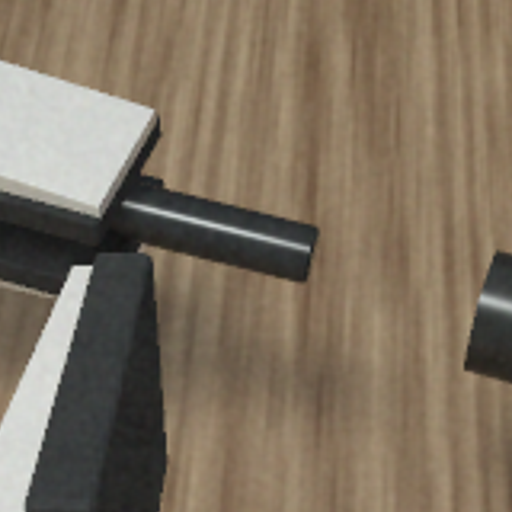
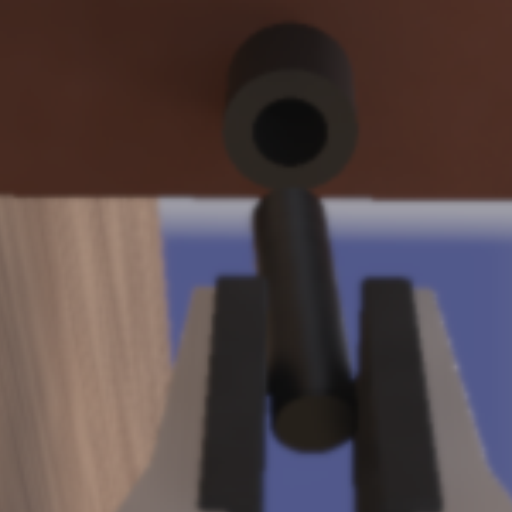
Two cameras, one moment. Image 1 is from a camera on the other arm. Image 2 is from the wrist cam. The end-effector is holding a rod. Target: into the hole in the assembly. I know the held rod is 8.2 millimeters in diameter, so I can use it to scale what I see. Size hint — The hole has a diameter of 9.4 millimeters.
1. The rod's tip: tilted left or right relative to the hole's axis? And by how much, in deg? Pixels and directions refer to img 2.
4.3° left
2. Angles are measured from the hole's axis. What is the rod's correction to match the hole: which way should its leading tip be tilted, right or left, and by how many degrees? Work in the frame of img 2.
Right, 4.3 degrees
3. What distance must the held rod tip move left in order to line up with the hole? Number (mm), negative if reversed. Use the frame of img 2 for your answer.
-0.3
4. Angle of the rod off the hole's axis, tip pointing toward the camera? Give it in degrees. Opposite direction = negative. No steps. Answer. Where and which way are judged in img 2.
5.2
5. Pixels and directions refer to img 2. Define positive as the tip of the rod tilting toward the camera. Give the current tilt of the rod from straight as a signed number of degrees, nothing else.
5.2
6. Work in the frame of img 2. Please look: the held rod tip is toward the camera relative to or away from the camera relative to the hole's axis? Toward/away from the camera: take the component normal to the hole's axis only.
Toward
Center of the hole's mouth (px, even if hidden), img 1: (481, 310)
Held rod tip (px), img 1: (314, 256)
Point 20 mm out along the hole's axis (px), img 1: (338, 271)
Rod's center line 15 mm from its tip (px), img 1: (208, 229)
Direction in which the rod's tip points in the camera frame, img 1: [0.97, 0.24, -0.05]
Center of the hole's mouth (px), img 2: (290, 132)
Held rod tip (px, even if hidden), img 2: (288, 216)
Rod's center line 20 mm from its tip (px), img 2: (303, 333)
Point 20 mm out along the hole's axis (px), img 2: (290, 212)
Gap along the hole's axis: 24.1 mm
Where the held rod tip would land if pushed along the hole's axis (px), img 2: (288, 119)
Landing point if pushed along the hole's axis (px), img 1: (484, 302)
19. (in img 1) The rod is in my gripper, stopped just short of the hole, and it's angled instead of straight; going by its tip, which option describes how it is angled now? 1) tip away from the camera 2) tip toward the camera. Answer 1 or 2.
1
